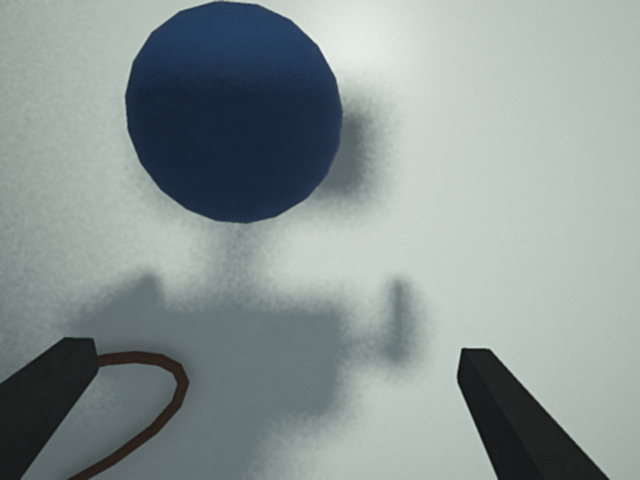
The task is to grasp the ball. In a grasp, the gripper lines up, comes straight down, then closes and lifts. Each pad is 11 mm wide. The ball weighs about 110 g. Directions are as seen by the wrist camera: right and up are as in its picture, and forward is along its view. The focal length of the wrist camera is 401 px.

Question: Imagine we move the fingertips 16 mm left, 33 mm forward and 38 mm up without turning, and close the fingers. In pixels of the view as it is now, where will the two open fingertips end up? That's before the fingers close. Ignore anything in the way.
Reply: (103, 217) and (380, 225)

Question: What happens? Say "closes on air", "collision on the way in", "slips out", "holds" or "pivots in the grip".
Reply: slips out
